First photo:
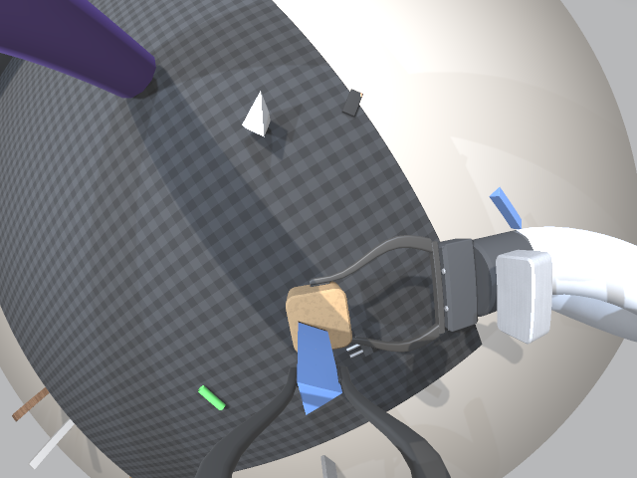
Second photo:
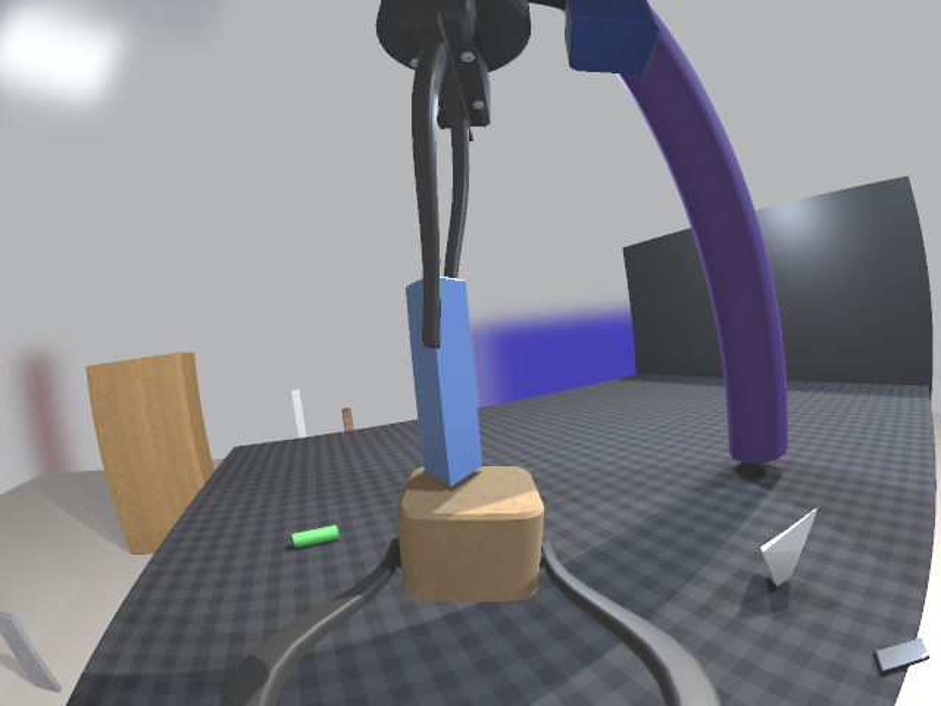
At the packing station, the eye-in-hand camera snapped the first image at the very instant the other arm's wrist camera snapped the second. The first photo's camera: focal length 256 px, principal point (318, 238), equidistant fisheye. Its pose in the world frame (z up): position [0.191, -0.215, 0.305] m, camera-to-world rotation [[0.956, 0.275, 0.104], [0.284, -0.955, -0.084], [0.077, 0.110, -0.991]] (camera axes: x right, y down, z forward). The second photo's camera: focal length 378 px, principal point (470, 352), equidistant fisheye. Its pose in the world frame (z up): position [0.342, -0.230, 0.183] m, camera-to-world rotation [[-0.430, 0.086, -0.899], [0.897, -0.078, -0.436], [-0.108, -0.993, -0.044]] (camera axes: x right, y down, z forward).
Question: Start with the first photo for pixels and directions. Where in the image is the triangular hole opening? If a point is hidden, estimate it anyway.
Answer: (309, 333)

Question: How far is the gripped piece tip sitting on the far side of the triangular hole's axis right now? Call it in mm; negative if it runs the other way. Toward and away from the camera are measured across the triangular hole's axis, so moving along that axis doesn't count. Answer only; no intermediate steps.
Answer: 0

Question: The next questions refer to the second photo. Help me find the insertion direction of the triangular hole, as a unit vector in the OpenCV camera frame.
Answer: [0.00, 1.00, 0.06]

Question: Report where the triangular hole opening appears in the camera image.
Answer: (452, 477)

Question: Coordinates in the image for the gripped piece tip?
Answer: (452, 474)

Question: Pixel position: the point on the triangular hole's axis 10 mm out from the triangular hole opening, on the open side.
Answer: (452, 453)

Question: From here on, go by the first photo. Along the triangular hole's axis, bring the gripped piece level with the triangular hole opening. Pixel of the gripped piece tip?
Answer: (309, 333)

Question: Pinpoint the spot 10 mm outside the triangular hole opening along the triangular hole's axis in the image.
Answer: (310, 338)

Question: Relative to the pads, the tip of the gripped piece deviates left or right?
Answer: Left

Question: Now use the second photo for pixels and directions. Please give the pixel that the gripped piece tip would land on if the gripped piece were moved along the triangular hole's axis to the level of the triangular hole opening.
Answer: (452, 477)

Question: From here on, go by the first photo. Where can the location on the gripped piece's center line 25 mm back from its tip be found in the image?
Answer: (311, 351)

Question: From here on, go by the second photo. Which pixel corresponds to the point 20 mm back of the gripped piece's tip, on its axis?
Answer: (447, 424)

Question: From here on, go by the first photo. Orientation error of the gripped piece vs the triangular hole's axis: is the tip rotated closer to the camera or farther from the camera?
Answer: Closer

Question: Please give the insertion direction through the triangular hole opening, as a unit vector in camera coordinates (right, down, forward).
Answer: [-0.07, 0.00, 1.00]

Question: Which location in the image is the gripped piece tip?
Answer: (309, 334)
